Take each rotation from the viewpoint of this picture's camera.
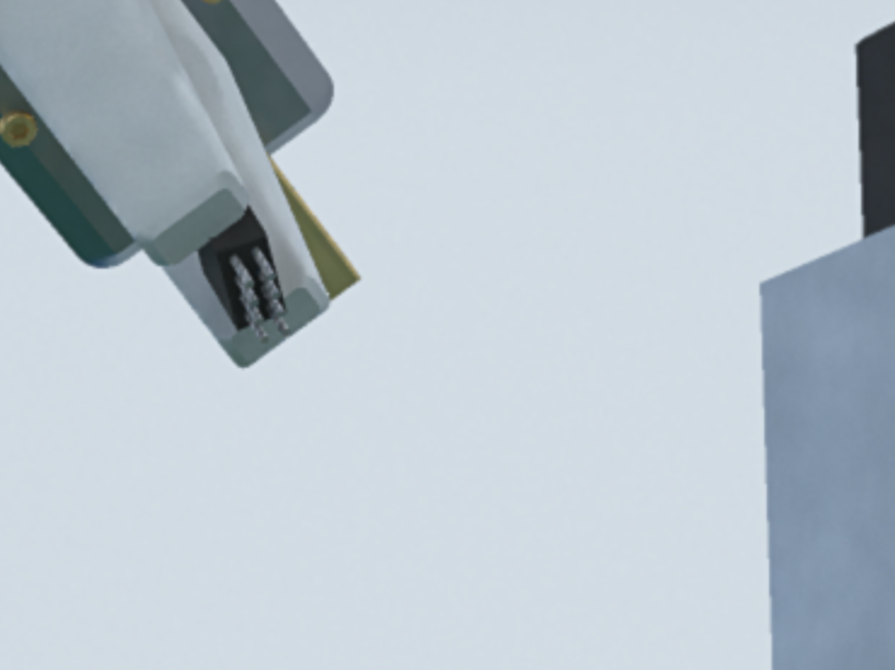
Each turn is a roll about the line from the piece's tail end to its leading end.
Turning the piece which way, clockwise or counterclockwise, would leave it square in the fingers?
counterclockwise

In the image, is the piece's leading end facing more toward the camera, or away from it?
toward
